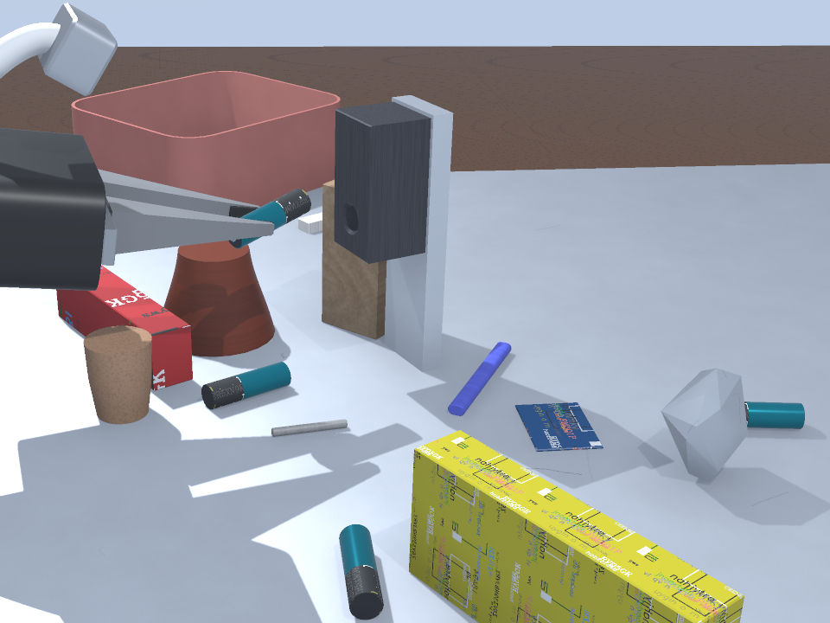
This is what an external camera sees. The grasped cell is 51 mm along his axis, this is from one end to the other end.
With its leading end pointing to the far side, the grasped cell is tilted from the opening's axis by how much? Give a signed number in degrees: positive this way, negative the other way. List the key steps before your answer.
If it were straight, the grasped cell would be seen about 64° from end-on
It's seen about 55° from end-on
Its rear end leans 64 - 55 = 9° to the near side, so its leading end points to the far side
Final answer: 9

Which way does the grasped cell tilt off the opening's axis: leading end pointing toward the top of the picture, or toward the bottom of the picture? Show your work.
Leading end at (302,200)
20 mm back along its center line: (275,214)
If it were straight, that would be at (269,205)
The difference has a component of 9.8 px toward the bottom of the picture
At about 1.86 px/mm, that's 9.8 / 1.86 = 5.3 mm
Its rear end leans asin(5.3 / 20) = 15° that way, so its leading end points toward the top of the picture
Final answer: Up

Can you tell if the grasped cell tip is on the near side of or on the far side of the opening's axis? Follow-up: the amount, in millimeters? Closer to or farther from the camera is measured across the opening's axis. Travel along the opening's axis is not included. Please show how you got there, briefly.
Leading end at (302,200), opening at (350,218)
Gap along the axis ≈ 23.8 mm
Pushed straight in, it lands at (340,193)
Its miss has a component of 5.2 px to the far side
Scale that way ≈ 0.84 px/mm
Offset = 5.2 / 0.84 = 6.2 mm
Final answer: Far side, 6.2 mm

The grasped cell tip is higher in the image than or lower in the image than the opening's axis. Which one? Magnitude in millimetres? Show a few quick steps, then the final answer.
Leading end at (302,200), opening at (350,218)
Gap along the axis ≈ 23.8 mm
Pushed straight in, it lands at (340,193)
Its miss has a component of 26.0 px toward the top of the picture
Scale that way ≈ 1.8 px/mm
Offset = 26.0 / 1.8 = 14.4 mm
Final answer: Higher, 14.4 mm
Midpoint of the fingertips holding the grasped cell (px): (267,220)
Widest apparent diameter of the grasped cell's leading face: 26 px
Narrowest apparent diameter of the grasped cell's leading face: 15 px
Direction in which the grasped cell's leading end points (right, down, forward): [0.67, -0.44, 0.60]
